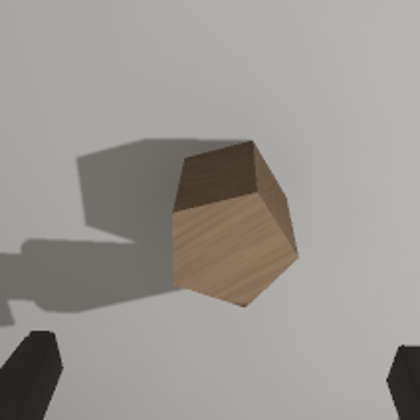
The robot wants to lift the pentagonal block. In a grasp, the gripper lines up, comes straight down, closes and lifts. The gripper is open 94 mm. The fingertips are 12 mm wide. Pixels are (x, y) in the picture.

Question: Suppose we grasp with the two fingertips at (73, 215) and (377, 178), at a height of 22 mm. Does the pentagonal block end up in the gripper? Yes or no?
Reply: Yes
